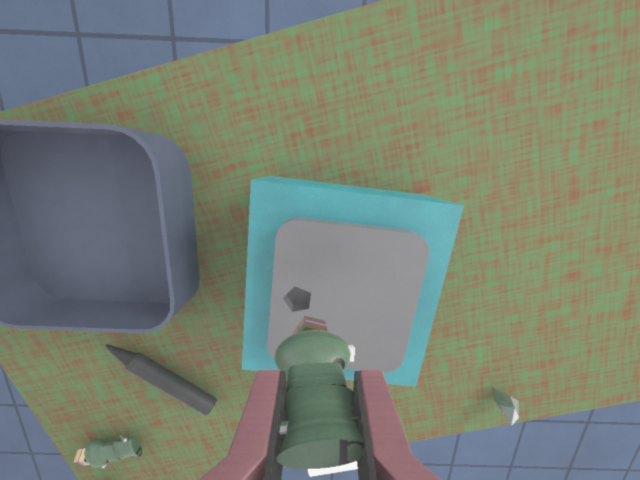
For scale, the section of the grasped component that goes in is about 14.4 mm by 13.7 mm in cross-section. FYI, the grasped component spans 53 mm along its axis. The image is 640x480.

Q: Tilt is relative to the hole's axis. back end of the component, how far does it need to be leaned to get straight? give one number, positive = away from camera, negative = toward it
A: +5°

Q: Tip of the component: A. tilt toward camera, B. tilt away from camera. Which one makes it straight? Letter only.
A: A

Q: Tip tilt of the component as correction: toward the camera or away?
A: As correction, the tip should be tilted 5° toward the camera.

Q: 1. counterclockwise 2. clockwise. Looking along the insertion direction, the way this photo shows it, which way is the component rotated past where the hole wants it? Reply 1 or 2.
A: 1

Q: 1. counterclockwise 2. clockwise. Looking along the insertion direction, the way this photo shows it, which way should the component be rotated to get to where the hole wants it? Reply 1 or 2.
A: 2

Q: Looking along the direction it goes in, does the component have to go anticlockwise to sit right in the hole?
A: No

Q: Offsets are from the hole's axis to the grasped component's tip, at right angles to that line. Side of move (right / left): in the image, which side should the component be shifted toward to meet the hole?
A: Left

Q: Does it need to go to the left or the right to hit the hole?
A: left

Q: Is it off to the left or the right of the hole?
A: right

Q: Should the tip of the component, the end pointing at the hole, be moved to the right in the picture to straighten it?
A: Yes

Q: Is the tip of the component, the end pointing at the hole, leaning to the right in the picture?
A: No

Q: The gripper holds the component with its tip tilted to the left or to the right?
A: The tip is tilted to the left.
